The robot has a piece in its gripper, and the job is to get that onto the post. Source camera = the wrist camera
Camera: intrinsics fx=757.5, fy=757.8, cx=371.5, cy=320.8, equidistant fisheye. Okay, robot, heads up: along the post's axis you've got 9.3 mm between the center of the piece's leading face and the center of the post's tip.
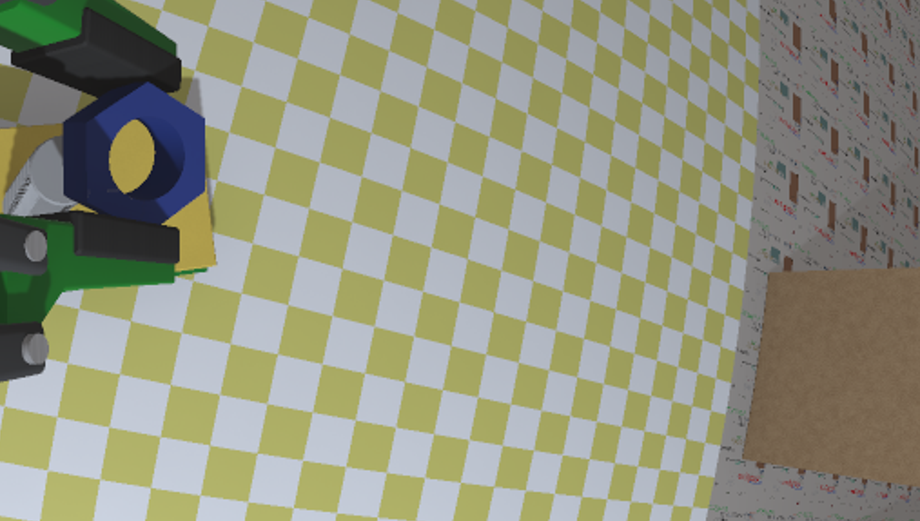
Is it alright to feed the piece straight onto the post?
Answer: No. Swing the piece's back end 9.9° to the left and 13.7° toward the top of the picture, pivoting on its leading end. Shift the piece 10.0 mm to the left and 2.1 mm toward the bottom of the picture. Then push it straight on.
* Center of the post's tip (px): [64, 169]
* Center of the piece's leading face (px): [119, 154]
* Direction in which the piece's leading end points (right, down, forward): [-0.67, -0.23, 0.70]
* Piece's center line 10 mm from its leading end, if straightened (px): [132, 144]
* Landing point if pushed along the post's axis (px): [109, 163]
